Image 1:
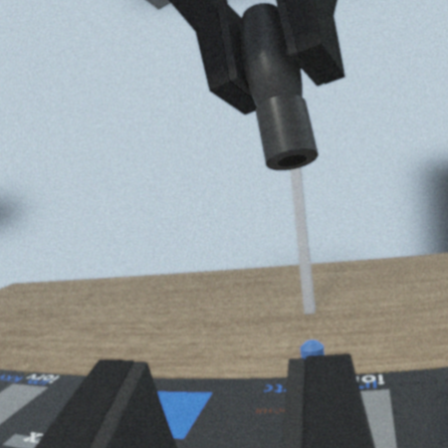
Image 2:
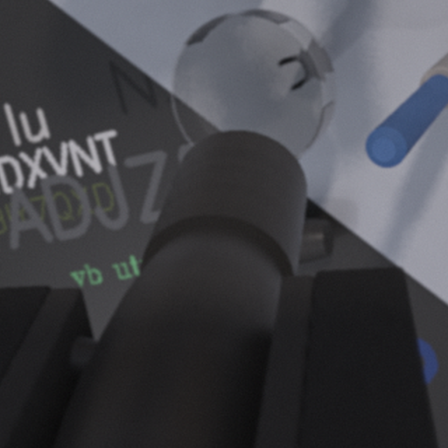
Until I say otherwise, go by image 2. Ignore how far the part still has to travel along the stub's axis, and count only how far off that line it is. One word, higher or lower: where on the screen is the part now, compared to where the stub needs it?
higher
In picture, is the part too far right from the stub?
No
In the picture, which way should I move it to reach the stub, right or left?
right
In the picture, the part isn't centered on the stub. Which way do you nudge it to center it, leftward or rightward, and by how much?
Rightward, 3.3 mm
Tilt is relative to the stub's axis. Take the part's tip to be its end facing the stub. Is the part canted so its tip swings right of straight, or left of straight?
Left
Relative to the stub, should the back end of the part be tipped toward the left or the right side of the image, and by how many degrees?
Toward the left side, 13 degrees
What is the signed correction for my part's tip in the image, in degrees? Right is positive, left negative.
13°
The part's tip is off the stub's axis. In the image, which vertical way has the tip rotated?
Up
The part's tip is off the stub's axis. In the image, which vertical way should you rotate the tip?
Down
